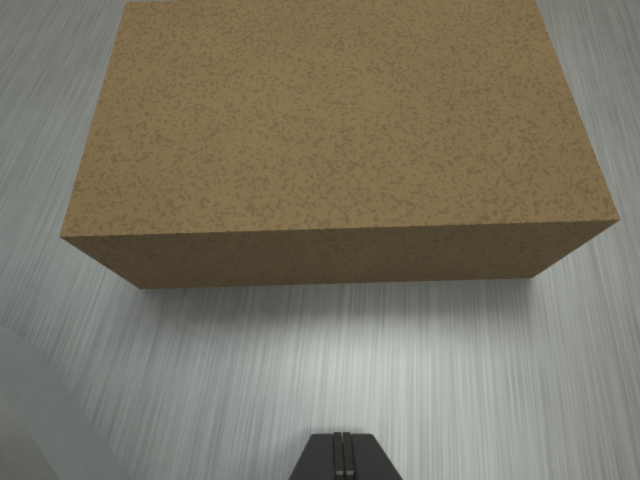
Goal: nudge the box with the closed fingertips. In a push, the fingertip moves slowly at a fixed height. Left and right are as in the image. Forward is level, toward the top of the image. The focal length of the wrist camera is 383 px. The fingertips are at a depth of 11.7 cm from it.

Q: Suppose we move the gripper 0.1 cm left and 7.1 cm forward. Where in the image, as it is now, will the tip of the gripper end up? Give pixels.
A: (334, 230)

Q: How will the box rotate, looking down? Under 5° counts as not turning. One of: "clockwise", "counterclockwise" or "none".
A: none
